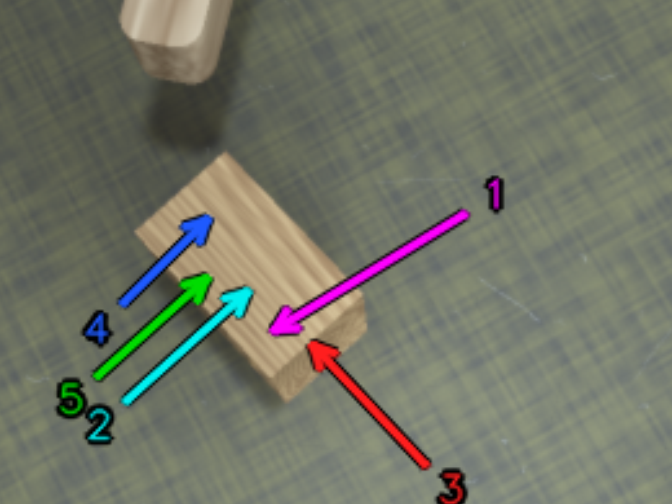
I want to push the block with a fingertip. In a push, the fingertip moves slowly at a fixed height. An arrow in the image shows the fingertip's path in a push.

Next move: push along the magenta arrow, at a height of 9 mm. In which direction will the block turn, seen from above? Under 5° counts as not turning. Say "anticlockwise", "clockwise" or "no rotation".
clockwise
